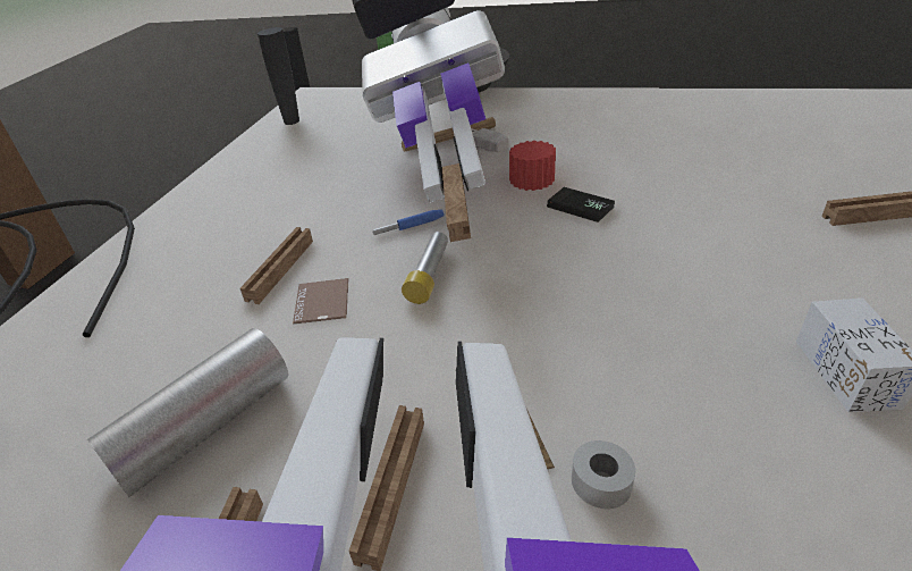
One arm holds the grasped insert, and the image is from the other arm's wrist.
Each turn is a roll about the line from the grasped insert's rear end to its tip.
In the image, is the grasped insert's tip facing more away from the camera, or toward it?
Toward
